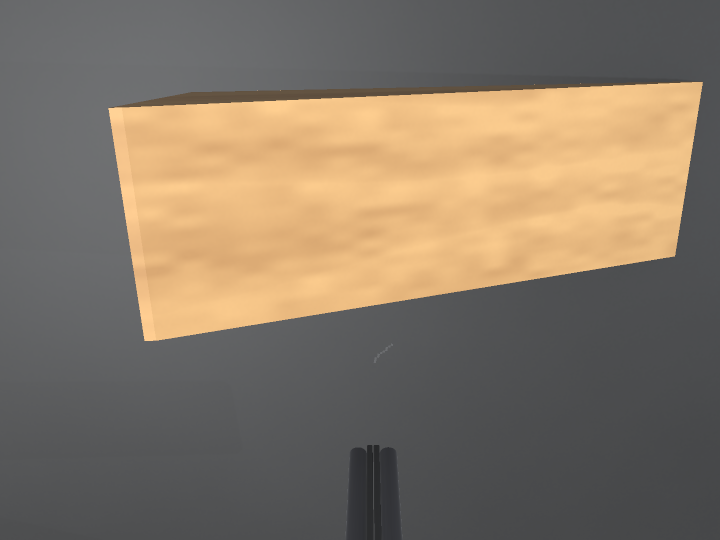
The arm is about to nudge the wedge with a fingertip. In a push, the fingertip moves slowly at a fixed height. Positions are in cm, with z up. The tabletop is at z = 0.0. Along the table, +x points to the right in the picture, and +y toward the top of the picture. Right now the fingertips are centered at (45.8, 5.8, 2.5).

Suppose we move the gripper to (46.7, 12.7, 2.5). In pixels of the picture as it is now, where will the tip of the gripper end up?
(426, 174)

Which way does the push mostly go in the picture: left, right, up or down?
up

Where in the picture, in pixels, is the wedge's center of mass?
(369, 190)

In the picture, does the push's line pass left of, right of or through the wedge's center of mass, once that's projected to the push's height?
Right of it

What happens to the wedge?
It slides, and turns counterclockwise by about 30° (seen from above).
